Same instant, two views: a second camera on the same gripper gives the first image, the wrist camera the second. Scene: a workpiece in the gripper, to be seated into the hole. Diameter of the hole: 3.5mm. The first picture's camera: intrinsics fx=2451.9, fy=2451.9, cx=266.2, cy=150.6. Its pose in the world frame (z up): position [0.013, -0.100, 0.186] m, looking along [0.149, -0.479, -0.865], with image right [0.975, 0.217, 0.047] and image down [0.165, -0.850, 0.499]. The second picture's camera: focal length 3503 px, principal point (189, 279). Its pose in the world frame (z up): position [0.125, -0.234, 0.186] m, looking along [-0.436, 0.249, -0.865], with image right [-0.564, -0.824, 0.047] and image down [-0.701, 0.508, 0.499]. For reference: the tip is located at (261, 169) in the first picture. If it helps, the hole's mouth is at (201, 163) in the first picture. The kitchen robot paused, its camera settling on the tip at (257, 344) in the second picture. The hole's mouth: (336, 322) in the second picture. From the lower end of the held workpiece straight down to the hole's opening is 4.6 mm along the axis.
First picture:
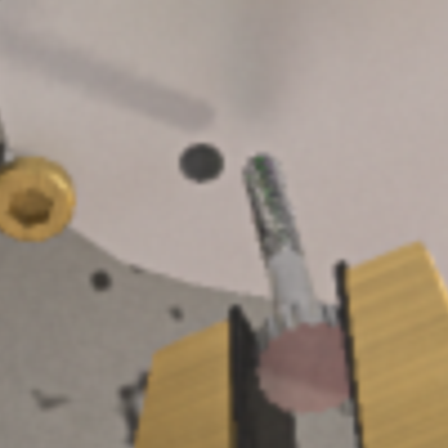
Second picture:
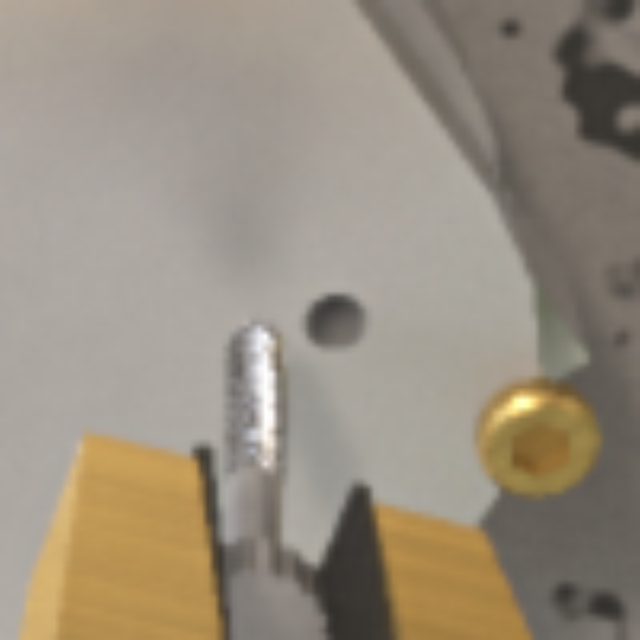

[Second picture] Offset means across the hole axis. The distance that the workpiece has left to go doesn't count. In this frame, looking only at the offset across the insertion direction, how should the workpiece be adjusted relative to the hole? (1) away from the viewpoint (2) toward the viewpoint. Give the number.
1
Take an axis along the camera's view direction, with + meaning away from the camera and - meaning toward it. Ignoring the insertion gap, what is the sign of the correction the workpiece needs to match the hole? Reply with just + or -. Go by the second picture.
+
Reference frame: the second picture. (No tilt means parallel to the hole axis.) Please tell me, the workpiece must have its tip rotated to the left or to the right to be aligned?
To the left.
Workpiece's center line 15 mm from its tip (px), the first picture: (287, 272)
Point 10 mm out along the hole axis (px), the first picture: (204, 232)
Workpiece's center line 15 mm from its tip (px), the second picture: (253, 495)
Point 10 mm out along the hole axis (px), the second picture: (352, 421)
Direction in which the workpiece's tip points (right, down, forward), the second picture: [0.03, -0.48, 0.88]
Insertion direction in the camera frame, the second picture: [-0.05, -0.50, 0.87]
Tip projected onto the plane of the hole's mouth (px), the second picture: (251, 299)
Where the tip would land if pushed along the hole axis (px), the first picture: (259, 138)
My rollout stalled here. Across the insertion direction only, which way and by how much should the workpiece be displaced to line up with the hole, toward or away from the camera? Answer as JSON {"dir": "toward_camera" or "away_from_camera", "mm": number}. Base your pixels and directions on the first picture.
{"dir": "away_from_camera", "mm": 2}
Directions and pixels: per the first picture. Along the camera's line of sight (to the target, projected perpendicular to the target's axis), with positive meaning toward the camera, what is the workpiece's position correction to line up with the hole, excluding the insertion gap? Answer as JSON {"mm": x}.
{"mm": -2}
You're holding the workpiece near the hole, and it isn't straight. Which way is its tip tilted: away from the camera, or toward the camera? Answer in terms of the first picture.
away
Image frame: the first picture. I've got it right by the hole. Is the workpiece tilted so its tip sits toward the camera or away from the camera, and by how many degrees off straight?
Tip away from the camera, 1.6°
